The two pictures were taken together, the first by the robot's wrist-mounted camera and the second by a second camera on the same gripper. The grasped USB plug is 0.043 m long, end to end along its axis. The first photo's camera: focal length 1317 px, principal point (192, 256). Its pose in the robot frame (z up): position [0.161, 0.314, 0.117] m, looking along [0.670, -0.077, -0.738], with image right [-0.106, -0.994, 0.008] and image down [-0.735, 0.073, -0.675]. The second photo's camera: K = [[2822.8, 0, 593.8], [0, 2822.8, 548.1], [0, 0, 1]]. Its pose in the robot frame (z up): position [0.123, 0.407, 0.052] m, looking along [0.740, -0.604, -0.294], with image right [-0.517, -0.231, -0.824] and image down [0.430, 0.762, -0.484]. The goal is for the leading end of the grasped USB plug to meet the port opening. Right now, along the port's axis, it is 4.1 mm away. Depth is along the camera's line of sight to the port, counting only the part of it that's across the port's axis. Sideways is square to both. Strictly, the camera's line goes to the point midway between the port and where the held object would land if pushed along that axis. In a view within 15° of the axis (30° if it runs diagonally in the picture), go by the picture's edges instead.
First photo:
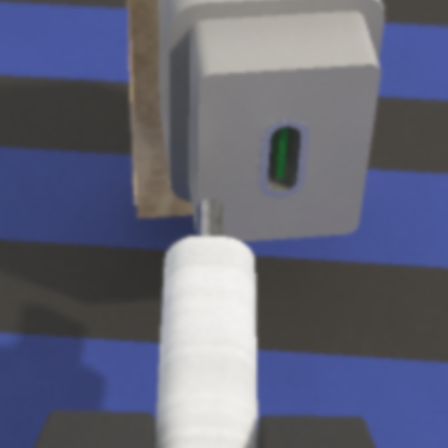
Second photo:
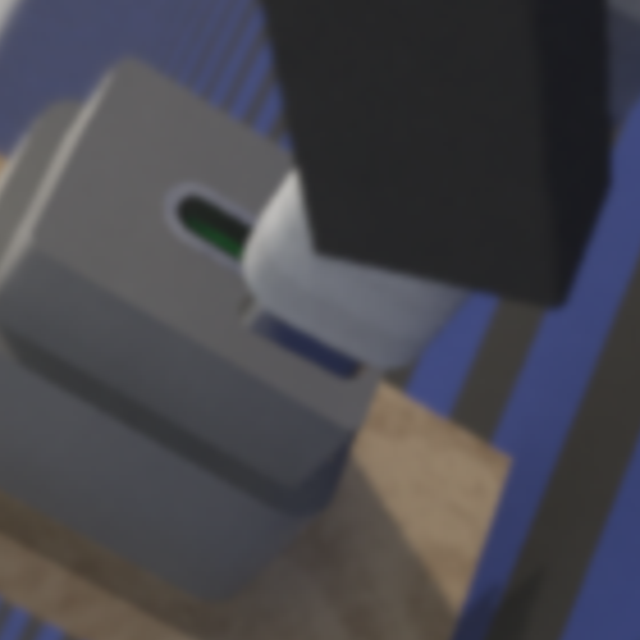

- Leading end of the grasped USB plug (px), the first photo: (210, 229)
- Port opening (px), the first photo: (283, 159)
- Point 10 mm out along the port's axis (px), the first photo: (300, 233)
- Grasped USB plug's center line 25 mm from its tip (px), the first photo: (206, 427)
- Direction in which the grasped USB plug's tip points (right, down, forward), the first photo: [0.02, -0.68, 0.73]
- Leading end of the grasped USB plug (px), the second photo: (300, 339)
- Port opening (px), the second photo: (240, 241)
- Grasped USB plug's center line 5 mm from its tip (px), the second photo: (329, 301)
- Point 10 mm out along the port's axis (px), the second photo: (313, 153)
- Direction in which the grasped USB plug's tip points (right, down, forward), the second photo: [-0.41, 0.37, 0.83]
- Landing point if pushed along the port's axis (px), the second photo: (270, 372)
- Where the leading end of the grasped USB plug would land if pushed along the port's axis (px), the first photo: (205, 199)
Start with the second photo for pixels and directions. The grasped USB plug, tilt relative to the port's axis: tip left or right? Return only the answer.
Right
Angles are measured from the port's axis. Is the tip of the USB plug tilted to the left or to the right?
The tip is tilted to the right.
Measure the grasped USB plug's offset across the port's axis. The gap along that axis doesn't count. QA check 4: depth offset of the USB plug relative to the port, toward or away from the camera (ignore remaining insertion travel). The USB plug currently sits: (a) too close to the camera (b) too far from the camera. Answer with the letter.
a
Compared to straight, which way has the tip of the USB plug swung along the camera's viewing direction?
Away from the camera
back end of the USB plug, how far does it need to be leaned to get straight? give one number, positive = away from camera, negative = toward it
+8°
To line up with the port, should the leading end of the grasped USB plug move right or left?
Left
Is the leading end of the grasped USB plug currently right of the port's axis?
Yes
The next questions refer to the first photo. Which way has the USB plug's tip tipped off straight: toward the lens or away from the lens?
Away from the lens, by 6°.
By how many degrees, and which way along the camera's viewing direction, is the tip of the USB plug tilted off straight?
6° away from the camera
